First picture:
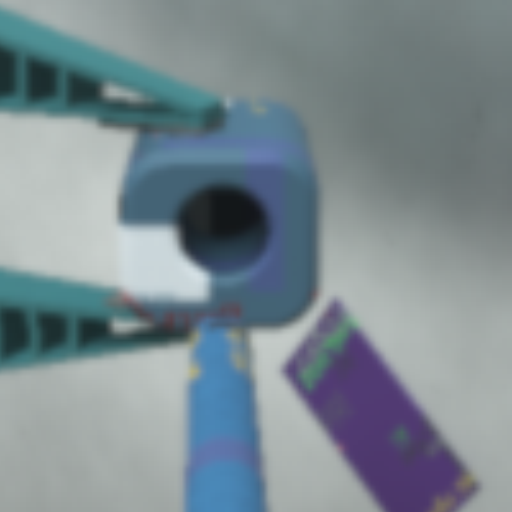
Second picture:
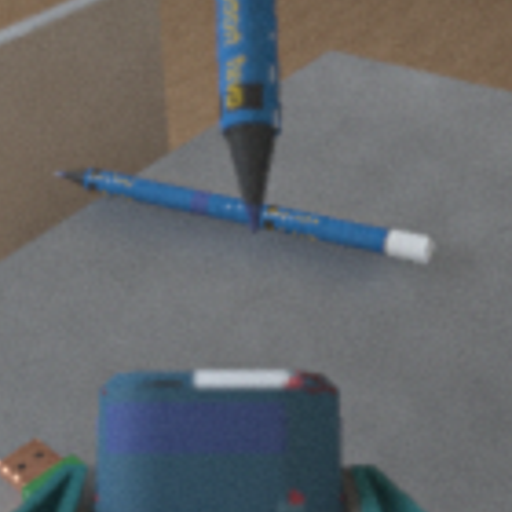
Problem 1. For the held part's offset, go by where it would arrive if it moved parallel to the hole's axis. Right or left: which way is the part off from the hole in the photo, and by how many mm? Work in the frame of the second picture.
Right, 6 mm
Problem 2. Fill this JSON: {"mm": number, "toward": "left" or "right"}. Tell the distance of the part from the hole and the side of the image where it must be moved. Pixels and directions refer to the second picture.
{"mm": 6, "toward": "left"}
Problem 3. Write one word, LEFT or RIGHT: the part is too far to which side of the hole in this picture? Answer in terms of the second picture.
RIGHT
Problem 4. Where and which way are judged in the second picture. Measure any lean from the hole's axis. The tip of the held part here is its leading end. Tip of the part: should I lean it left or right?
Left.
